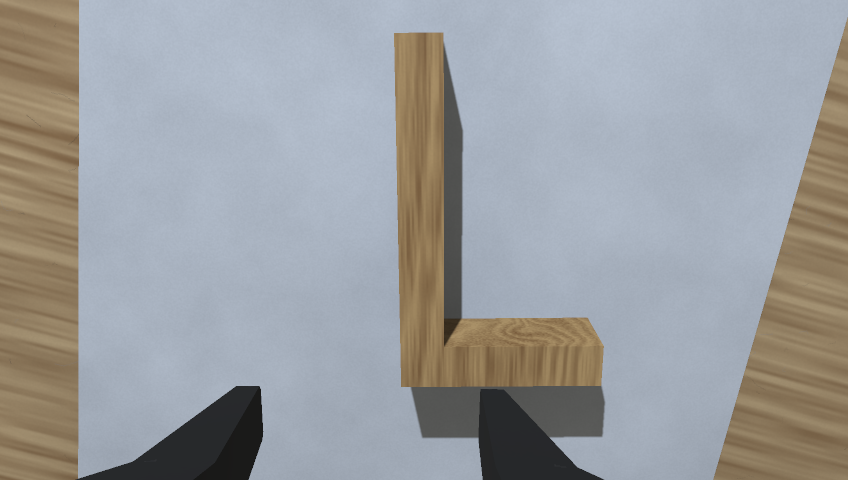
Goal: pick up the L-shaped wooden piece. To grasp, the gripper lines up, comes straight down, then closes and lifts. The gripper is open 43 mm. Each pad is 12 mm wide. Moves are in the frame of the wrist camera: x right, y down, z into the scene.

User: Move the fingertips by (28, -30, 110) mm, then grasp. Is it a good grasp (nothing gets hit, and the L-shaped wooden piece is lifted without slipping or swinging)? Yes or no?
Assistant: No

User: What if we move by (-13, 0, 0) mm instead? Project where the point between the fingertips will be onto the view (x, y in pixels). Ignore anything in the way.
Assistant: (305, 412)

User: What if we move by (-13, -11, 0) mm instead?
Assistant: (305, 358)
